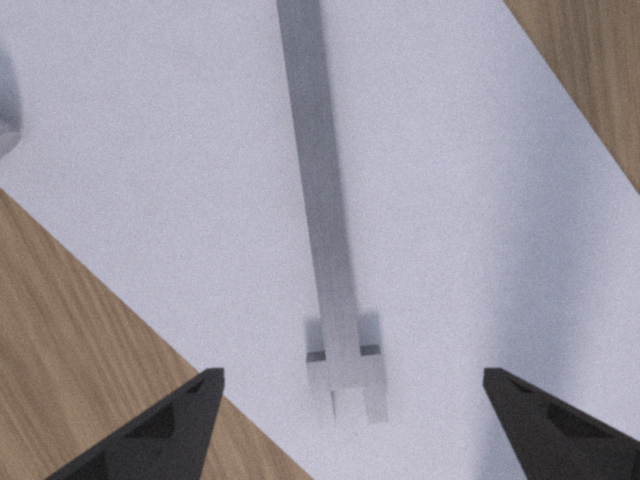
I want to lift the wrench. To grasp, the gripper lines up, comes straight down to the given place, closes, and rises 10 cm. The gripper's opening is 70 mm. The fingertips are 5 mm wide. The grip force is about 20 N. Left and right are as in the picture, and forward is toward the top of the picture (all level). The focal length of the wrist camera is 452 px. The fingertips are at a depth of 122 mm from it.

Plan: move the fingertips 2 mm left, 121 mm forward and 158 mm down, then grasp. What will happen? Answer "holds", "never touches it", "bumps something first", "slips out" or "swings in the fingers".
swings in the fingers
